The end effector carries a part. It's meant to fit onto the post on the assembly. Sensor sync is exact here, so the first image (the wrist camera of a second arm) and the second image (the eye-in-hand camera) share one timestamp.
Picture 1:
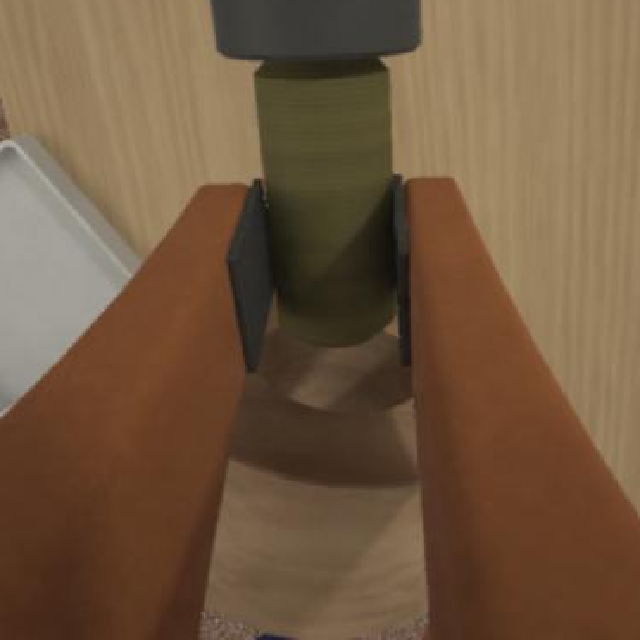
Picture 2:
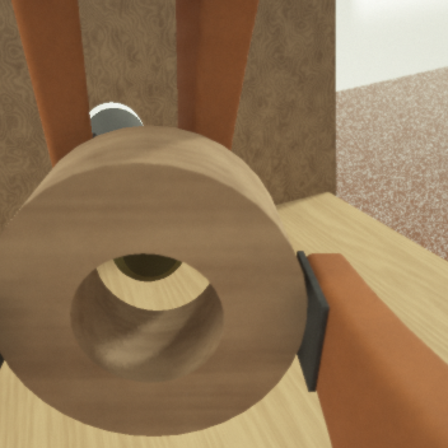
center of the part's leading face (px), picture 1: (342, 360)
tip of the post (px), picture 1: (338, 327)
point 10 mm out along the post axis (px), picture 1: (343, 396)
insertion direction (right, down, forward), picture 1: [-0.02, -0.93, -0.36]
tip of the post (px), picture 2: (151, 251)
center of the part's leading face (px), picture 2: (155, 258)
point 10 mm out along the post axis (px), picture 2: (159, 276)
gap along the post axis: 4 mm
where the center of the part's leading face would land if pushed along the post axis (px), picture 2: (152, 248)
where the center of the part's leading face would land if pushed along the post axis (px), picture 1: (340, 329)
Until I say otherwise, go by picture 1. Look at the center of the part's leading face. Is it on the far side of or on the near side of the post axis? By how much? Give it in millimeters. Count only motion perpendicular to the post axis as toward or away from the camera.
near side, 1 mm
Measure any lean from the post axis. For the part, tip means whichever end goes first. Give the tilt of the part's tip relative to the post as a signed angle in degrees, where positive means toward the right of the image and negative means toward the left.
+11°
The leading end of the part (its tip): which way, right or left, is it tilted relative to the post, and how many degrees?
Right, 11°
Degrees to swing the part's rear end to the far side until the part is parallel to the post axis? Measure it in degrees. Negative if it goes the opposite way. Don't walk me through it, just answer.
-1
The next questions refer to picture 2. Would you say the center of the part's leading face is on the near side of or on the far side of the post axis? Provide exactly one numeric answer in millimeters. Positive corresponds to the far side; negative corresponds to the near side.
-1
